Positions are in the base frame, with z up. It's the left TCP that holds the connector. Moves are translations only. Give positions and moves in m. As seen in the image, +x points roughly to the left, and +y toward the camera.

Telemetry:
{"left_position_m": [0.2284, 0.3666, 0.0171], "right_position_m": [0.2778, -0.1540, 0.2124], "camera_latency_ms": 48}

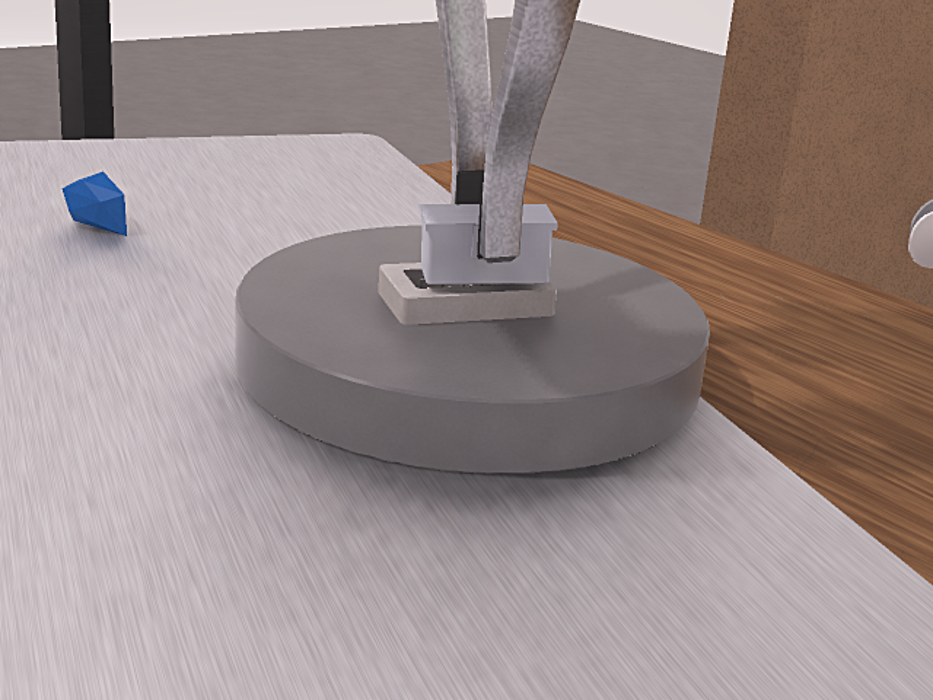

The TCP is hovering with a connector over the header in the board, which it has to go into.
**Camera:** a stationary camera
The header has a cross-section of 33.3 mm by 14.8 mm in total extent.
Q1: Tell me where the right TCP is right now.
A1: [0.2778, -0.1540, 0.2124]

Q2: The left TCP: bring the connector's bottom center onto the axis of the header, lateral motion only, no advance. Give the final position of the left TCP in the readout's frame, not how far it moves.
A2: [0.2332, 0.3621, 0.0171]

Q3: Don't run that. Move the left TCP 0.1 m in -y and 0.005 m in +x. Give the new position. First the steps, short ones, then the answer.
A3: Now at [0.2284, 0.3666, 0.0171]
Move by [0.0050, -0.1000, 0.0000]
x: 0.2284 + 0.0050 = 0.2334
y: 0.3666 - 0.1000 = 0.2666
z: 0.0171 + 0.0000 = 0.0171
Answer: [0.2334, 0.2666, 0.0171]
